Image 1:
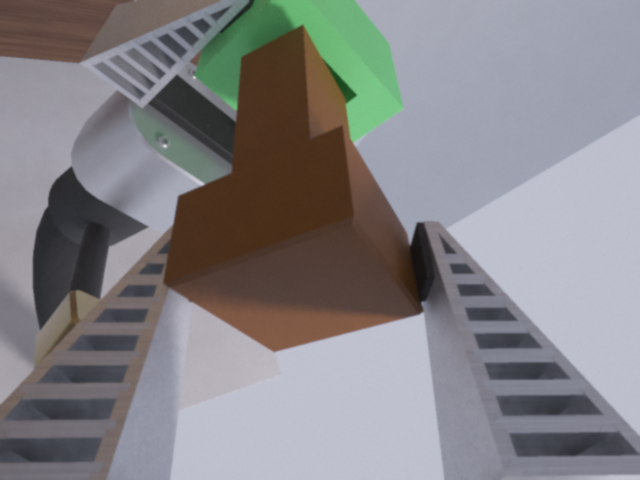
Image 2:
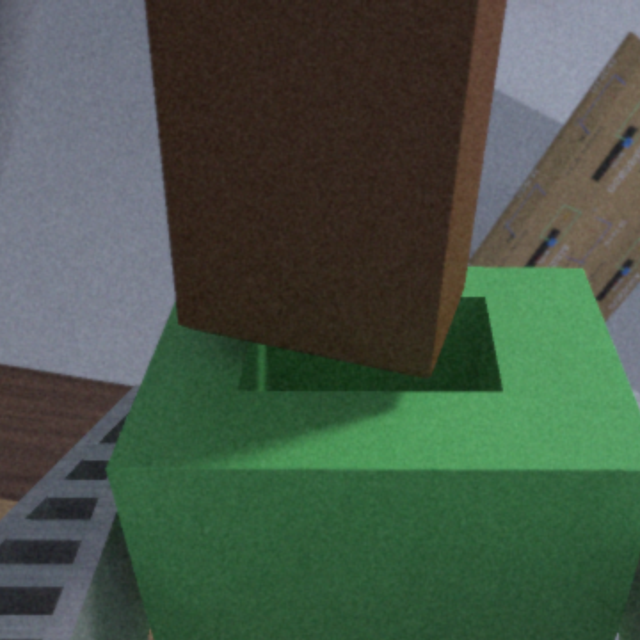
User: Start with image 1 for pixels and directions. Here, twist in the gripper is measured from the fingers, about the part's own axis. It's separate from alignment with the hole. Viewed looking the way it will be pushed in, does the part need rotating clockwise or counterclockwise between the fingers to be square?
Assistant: clockwise
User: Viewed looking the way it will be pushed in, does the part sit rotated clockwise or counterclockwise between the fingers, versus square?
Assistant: counterclockwise
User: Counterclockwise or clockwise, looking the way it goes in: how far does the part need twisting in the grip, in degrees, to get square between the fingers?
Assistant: clockwise, 28 degrees
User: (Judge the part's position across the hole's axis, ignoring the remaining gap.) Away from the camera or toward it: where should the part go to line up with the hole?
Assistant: Away from it
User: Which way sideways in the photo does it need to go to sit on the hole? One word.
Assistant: right
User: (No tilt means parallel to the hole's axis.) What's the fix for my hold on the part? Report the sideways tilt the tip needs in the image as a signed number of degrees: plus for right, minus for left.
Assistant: 2°
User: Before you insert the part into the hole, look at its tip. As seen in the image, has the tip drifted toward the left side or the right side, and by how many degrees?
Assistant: The left side, 2 degrees
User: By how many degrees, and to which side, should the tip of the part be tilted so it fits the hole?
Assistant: 2° to the right
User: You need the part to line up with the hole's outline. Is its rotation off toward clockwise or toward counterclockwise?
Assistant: It's off toward clockwise.
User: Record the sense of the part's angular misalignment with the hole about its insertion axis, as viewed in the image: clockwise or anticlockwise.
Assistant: clockwise
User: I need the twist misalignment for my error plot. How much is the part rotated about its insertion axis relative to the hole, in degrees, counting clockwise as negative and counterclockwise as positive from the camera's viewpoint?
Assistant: -14°
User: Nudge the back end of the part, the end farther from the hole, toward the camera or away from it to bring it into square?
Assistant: Toward the camera
